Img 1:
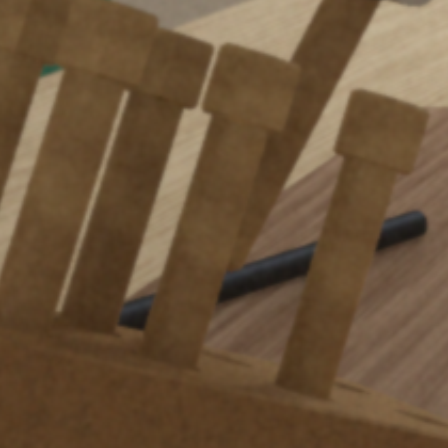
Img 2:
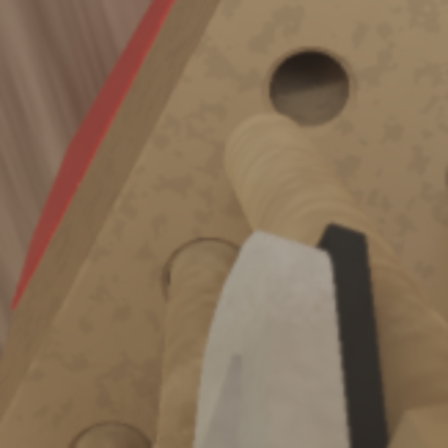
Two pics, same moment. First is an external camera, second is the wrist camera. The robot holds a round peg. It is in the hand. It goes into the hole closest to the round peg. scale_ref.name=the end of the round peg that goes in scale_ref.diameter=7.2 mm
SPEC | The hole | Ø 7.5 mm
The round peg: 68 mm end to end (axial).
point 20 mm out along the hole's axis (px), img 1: (263, 212)
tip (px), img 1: (213, 262)
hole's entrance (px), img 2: (309, 91)
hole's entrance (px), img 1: (218, 357)
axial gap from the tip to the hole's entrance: 12 mm

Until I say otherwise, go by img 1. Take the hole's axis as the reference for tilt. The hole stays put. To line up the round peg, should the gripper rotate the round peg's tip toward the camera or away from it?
Rotate the tip 4.9° away from the camera.
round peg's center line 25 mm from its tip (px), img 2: (321, 248)

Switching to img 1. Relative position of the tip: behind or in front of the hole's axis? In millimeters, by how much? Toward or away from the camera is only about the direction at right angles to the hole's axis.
1 mm behind
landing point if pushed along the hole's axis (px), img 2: (261, 101)
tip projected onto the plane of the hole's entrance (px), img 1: (187, 347)
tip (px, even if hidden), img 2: (265, 153)

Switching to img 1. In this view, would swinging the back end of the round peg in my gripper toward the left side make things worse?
No

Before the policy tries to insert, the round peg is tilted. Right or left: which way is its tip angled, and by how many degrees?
Left, 10.4 degrees

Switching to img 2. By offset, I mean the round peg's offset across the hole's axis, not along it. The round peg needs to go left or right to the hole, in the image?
Right

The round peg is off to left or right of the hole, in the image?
Left
